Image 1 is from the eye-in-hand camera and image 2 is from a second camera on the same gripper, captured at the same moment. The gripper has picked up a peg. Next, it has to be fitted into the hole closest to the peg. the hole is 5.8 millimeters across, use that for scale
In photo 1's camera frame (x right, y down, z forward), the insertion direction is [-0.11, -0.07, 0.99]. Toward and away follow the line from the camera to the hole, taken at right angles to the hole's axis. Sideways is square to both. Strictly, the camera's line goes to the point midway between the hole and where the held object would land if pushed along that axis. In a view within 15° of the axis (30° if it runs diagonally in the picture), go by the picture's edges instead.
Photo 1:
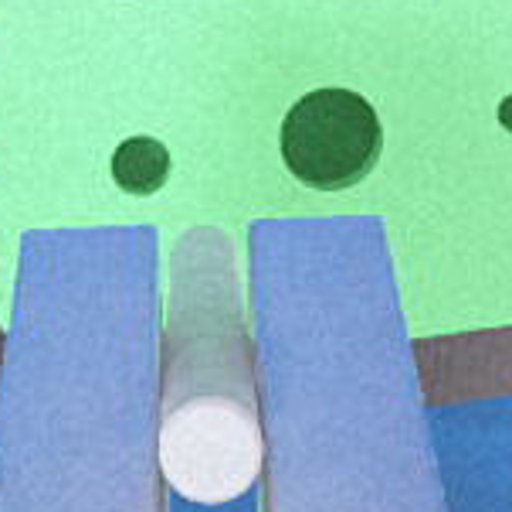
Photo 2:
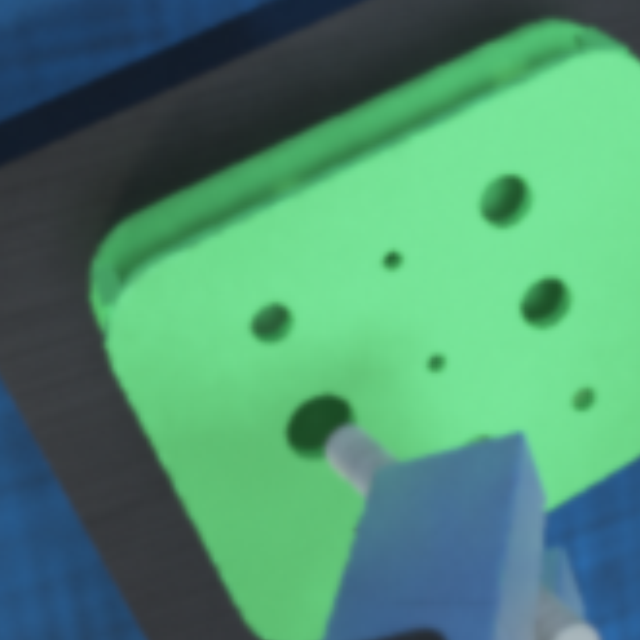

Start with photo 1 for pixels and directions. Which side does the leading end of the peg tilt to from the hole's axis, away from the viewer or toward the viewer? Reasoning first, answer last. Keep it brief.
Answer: If it were straight, the peg would be seen about 18° from end-on
It's seen about 10° from end-on
Its rear end leans 18 - 10 = 8° toward the viewer, so its leading end points away from the viewer
=> Away
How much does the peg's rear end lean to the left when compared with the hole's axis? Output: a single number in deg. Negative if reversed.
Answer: 3
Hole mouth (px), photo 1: (141, 165)
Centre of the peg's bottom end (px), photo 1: (203, 259)
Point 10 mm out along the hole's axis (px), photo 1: (148, 195)
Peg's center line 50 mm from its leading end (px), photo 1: (209, 422)
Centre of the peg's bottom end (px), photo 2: (346, 446)
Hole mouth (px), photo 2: (272, 323)
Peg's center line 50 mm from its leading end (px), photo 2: (543, 626)
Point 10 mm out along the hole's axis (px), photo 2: (289, 354)
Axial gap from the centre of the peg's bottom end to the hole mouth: 31.4 mm
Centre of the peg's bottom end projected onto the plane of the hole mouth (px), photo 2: (284, 338)
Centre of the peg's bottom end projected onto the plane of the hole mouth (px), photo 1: (170, 154)
